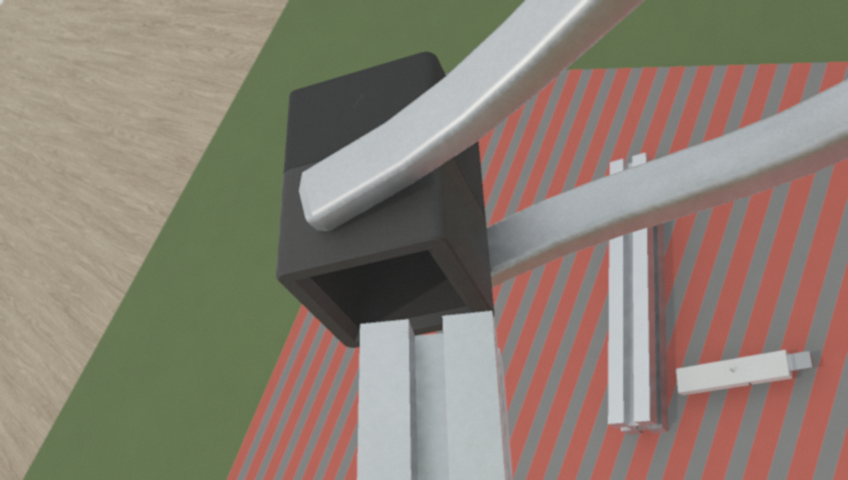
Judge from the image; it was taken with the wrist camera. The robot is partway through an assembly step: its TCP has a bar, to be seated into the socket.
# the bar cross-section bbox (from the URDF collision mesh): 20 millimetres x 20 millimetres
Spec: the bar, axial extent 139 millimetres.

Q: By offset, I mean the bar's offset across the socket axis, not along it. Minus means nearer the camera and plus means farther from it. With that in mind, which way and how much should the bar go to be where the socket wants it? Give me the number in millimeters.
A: +2.3 mm
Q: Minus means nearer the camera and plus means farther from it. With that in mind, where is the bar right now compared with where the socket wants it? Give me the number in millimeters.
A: -2.3 mm
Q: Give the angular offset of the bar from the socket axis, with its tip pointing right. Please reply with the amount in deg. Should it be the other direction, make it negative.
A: +1
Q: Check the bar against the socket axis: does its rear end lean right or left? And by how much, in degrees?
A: Left, 1°
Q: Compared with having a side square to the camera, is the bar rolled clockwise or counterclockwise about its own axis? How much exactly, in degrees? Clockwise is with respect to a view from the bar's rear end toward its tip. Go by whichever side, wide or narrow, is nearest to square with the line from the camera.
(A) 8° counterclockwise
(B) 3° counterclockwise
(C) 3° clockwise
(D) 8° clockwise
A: A
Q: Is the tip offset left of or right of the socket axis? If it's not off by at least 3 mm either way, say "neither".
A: Right
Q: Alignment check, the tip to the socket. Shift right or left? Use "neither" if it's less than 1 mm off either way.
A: Left
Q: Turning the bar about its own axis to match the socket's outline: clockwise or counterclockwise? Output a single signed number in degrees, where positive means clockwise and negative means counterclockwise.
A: -11
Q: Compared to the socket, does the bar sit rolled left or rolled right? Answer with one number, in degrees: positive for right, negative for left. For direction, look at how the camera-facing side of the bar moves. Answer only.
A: +11
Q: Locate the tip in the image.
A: (435, 346)
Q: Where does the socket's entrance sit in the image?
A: (390, 299)
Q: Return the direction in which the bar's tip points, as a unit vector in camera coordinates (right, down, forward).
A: [-0.03, -0.83, 0.55]
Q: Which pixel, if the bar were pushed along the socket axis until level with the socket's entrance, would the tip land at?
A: (433, 291)
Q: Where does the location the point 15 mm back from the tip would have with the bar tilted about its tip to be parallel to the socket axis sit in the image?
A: (439, 437)
